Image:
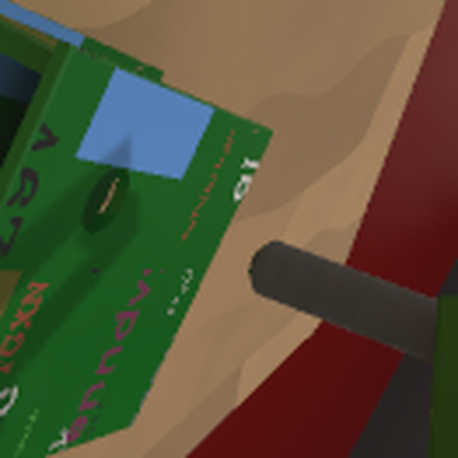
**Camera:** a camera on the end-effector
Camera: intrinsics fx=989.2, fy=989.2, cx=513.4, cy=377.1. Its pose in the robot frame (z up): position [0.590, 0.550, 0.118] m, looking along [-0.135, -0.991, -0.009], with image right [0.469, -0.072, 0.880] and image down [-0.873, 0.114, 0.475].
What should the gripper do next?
Swing the gripped dowel's rear end 7° down in the image and 13° farther from the camera, pivoting on its tip. Shift the gripped dowel 2 mm down in the image and 5 mm closer to the camera. Then push it straight in.

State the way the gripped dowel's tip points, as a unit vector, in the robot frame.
[-0.15, -0.21, -0.97]

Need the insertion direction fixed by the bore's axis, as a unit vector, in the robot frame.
[0.00, 0.00, -1.00]

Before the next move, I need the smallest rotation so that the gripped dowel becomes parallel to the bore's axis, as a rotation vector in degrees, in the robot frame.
[12, -9, 0]

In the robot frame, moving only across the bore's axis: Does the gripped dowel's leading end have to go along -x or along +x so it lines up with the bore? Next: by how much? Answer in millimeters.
-x, 2 mm
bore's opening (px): [106, 200]
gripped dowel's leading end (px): [260, 264]
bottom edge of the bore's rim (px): [88, 232]
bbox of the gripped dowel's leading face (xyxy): [249, 246, 270, 282]
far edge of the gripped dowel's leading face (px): [268, 268]
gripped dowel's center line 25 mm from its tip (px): [410, 322]
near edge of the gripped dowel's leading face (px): [251, 260]
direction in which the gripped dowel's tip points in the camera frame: [-0.91, -0.35, 0.24]
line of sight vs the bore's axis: 65°
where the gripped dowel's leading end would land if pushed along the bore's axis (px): [127, 192]
